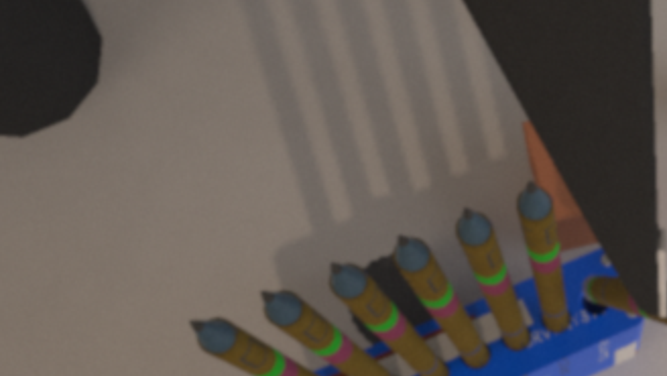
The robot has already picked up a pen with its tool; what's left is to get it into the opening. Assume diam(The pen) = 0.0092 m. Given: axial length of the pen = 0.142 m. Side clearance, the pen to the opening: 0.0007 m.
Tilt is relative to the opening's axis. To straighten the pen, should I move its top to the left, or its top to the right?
Top to the left

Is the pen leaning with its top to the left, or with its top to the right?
Top to the right

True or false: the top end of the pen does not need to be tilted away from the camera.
False
